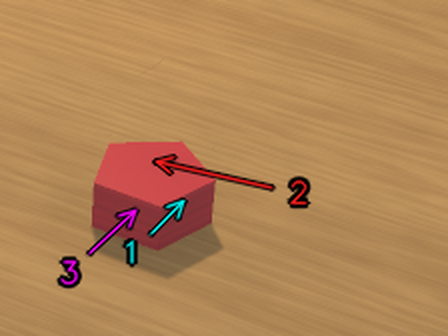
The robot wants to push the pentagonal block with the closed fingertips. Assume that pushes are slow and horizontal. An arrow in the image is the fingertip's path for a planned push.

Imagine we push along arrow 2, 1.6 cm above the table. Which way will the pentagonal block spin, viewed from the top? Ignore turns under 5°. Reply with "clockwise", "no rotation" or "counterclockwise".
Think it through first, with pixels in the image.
The push goes from (272, 187) to (156, 161).
In the image, it goes mostly left.
The center of mass is at (150, 192). Projected to the push's height, it's at (151, 185).
The push's line passes above the center of mass.
Pushing left, above the center of mass, turns it counterclockwise.
Answer: counterclockwise
